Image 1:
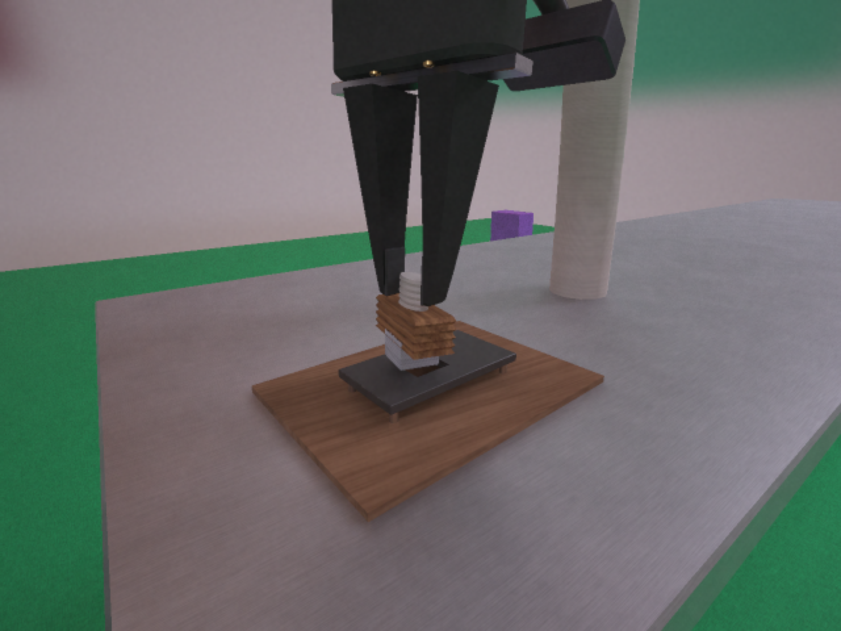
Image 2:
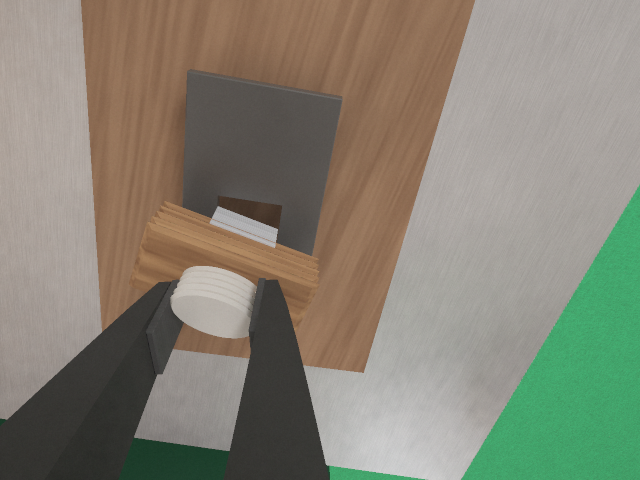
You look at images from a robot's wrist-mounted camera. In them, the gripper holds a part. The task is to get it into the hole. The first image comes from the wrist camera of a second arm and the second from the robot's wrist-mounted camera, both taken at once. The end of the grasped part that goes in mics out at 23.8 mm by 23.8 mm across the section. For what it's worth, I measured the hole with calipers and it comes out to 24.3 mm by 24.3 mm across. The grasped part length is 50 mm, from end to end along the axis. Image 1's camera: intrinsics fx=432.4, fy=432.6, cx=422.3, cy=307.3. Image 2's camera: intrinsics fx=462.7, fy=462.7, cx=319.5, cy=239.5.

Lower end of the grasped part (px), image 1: [411, 359]
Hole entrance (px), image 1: [420, 363]
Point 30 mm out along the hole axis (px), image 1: [420, 315]
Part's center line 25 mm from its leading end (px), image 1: [412, 319]
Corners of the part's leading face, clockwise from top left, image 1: [386, 355], [420, 350], [437, 364], [401, 370]
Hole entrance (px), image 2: [247, 228]
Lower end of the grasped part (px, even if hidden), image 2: [238, 242]
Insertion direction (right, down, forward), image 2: [-0.01, -0.48, 0.88]
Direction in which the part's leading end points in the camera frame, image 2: [-0.02, -0.43, 0.90]
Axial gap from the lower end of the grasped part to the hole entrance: 0.3 cm
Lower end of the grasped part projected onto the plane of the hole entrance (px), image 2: [239, 239]
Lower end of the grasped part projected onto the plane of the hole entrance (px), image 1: [411, 364]
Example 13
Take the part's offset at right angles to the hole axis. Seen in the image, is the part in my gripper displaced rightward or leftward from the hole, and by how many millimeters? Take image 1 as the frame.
Leftward, 6 mm
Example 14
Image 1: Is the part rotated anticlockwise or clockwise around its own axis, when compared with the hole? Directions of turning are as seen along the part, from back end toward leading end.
Clockwise
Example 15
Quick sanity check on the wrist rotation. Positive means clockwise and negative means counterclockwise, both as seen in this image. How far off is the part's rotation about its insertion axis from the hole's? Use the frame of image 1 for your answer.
13.6°
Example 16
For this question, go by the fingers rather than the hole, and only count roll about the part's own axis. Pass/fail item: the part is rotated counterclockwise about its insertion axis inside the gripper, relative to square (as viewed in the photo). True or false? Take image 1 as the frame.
False
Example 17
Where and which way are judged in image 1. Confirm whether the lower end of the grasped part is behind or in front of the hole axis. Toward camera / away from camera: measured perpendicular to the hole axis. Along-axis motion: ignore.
In front
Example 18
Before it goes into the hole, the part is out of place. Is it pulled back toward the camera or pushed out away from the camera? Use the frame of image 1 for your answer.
Pulled back
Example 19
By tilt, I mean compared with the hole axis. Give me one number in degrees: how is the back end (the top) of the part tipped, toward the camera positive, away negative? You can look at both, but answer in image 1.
-2.3°
